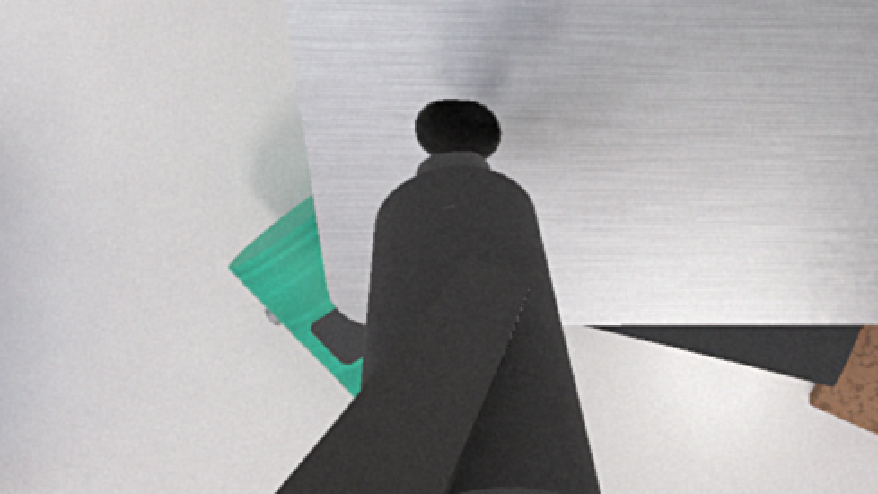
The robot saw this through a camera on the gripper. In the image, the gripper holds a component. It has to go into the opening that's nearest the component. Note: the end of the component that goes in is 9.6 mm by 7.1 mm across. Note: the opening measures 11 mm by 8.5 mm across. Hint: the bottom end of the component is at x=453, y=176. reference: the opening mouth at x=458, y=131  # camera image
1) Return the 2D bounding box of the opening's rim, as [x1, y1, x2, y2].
[418, 102, 497, 159]
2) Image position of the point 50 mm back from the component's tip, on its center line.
x=468, y=376
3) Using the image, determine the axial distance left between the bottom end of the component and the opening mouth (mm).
12.1 mm
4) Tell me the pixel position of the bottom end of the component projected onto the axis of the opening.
x=436, y=162
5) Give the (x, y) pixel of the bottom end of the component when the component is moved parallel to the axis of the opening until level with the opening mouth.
x=474, y=144
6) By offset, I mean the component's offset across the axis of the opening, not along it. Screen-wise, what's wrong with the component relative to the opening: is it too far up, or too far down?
It's too far down on the screen.
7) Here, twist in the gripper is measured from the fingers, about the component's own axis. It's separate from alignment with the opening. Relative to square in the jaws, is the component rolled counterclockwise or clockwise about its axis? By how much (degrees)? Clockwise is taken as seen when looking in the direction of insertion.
counterclockwise, 21°
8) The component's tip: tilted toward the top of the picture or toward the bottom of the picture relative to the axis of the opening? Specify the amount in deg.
0°
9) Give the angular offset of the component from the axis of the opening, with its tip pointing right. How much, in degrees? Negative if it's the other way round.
-15
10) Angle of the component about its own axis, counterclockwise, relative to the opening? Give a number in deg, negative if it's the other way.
1
